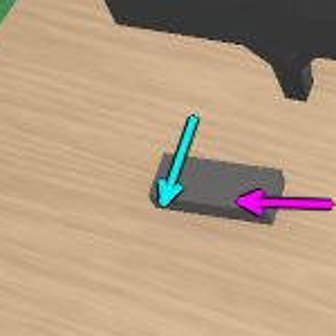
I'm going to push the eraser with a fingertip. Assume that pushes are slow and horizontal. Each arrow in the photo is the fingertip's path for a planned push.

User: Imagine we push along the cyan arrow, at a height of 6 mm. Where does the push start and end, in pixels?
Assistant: From [193, 119] to [164, 201]

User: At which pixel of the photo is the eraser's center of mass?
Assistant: [217, 188]

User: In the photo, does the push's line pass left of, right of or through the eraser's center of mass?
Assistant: Left of it

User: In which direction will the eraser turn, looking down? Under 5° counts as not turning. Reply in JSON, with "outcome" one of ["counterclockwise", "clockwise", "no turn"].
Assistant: {"outcome": "counterclockwise"}
